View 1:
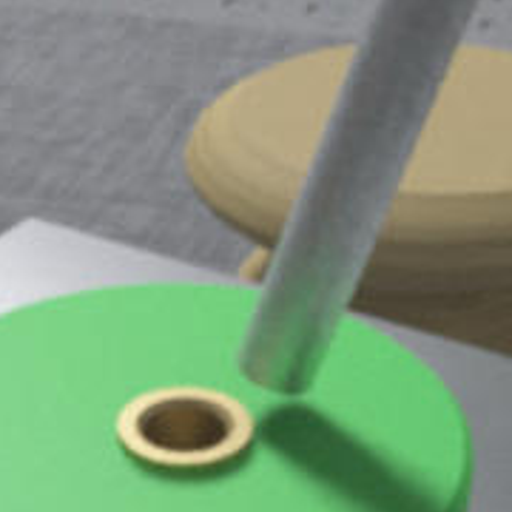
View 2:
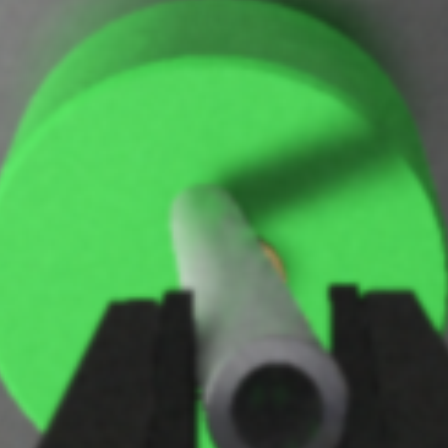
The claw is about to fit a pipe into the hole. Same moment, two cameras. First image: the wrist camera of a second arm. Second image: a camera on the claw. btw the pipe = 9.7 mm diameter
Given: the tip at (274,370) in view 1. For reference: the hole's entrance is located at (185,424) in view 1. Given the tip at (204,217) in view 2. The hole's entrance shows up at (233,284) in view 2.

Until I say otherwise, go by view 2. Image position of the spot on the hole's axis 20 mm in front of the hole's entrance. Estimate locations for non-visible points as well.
(231,349)
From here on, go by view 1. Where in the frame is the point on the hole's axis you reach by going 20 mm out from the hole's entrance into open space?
(184,269)
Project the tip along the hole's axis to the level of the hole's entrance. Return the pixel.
(273,391)
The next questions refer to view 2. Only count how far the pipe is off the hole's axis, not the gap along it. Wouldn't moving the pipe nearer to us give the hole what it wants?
No
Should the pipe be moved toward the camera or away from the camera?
away from the camera
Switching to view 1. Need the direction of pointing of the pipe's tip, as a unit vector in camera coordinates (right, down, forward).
[-0.28, 0.79, 0.54]
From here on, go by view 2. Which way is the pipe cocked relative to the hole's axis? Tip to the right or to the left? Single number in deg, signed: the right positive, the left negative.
-3
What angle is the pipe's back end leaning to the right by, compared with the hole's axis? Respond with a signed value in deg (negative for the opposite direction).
3
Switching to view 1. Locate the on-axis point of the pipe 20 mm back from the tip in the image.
(334,222)
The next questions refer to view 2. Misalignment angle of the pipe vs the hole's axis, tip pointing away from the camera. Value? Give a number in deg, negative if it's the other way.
17
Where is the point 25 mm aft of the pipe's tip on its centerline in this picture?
(211,237)
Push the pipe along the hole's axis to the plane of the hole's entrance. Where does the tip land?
(204,209)
